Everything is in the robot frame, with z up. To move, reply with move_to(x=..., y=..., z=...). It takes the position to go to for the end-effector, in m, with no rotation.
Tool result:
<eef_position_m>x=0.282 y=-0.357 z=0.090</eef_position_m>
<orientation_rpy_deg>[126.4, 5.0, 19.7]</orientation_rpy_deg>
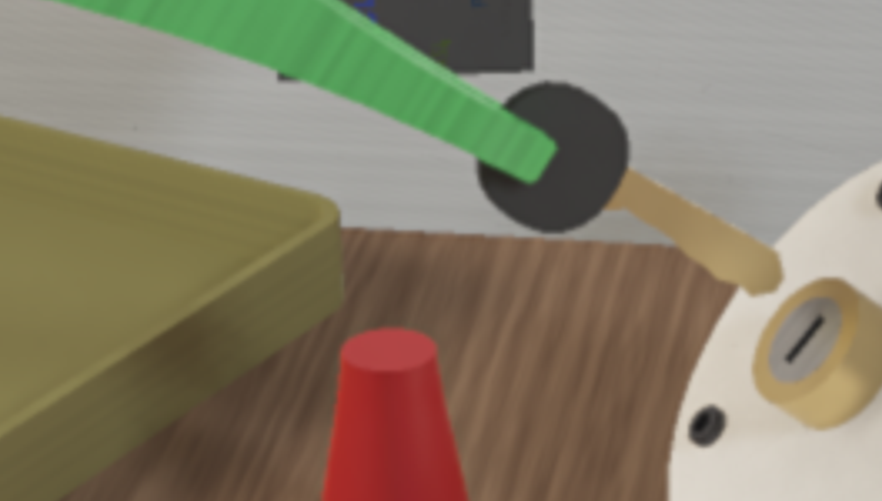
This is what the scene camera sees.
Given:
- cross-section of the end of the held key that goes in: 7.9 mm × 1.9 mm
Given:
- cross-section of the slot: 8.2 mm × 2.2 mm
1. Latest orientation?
[126.4, 5.0, 19.7]
